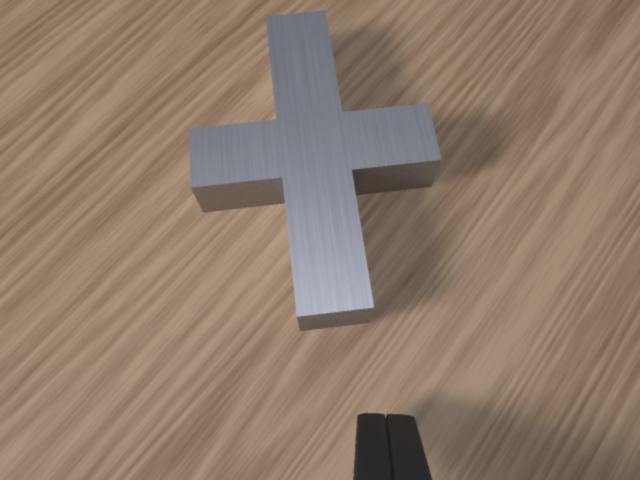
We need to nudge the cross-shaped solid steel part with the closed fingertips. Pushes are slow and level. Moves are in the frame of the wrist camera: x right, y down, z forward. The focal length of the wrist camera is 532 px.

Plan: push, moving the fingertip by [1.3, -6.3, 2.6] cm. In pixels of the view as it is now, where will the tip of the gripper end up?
[423, 145]

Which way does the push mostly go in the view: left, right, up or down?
up

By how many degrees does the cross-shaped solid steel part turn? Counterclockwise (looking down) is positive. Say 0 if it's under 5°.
16
